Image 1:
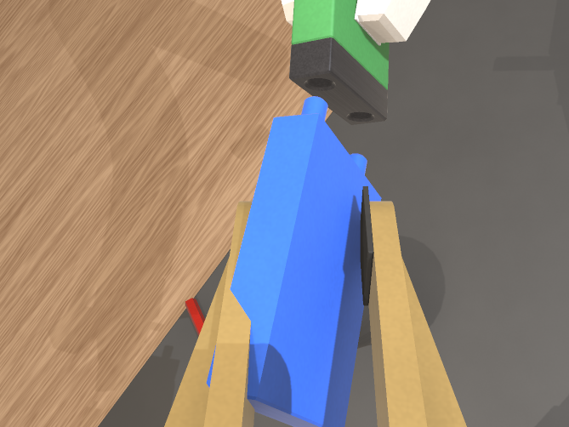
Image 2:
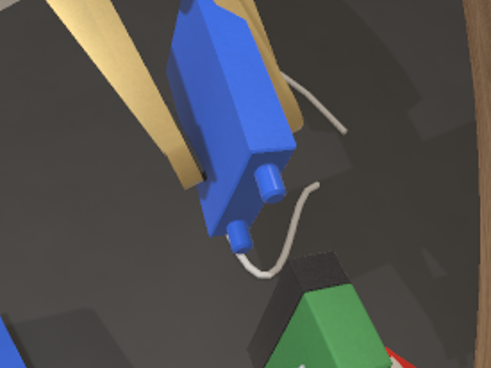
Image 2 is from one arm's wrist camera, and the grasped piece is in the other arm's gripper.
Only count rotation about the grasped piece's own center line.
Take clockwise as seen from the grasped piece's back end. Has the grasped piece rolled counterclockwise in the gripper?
Yes

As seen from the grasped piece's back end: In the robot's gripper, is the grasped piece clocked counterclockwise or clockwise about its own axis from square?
Counterclockwise

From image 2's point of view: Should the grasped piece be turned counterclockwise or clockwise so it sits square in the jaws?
Counterclockwise

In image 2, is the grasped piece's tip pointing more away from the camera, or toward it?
Toward

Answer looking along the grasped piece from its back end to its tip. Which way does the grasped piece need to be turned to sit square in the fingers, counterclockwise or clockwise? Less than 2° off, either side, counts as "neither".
Clockwise
